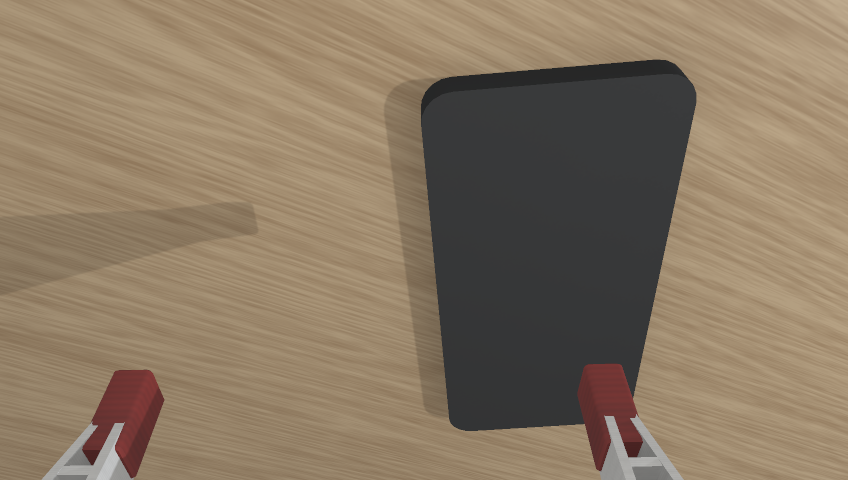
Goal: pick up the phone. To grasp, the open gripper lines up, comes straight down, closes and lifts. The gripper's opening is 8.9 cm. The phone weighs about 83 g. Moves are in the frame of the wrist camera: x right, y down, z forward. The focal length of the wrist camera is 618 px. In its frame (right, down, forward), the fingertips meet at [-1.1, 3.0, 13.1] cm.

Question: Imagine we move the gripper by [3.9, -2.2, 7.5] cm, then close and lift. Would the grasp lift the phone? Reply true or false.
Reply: false

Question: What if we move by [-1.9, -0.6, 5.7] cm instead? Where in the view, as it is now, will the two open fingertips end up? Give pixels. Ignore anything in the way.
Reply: [177, 320] and [469, 317]

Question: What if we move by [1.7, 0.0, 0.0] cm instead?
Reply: [242, 385] and [661, 379]

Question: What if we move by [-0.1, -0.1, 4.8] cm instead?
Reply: [225, 343] and [533, 339]

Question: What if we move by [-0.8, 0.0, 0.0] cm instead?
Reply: [123, 385] and [543, 379]

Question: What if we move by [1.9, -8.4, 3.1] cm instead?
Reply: [284, 36] and [624, 34]

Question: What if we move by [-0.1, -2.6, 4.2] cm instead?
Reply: [220, 255] and [539, 251]

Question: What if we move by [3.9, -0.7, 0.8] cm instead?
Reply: [346, 345] and [742, 340]
